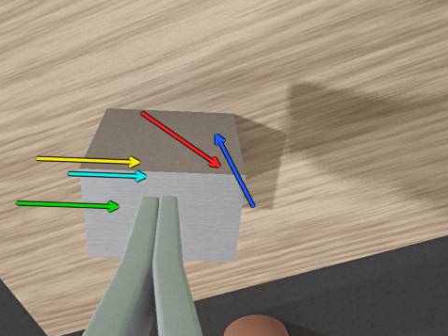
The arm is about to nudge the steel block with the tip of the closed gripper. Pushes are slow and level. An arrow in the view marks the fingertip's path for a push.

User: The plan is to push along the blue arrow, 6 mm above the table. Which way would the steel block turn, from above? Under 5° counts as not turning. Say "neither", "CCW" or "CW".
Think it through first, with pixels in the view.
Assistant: The push goes from [253, 206] to [216, 135].
In the view, it goes mostly up.
The center of mass is at [166, 179]. Projected to the push's height, it's at [169, 154].
The push's line passes right of the center of mass.
Pushing up, right of the center of mass, turns it counterclockwise.
Answer: CCW
